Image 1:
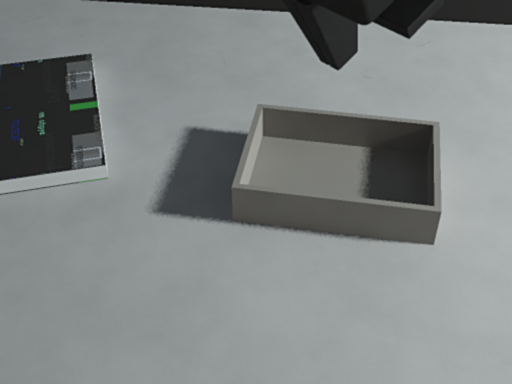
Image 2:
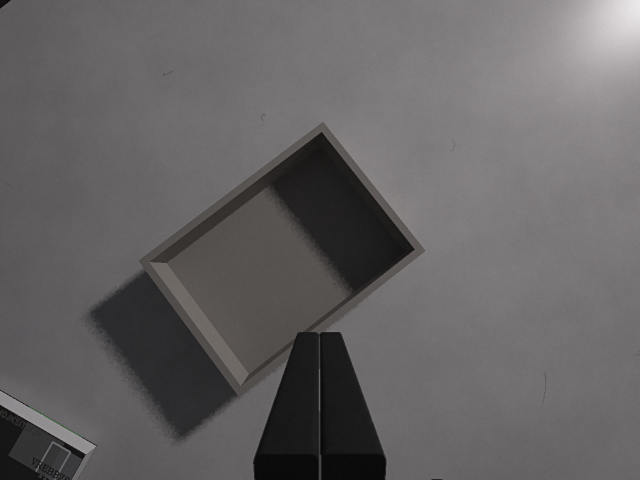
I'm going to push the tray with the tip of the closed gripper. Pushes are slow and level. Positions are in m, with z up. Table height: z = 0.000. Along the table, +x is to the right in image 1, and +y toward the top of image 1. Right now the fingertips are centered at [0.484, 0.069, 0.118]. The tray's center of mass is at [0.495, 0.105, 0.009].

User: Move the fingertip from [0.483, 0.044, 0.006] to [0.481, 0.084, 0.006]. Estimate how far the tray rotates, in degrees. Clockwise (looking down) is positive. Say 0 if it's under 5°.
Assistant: 12
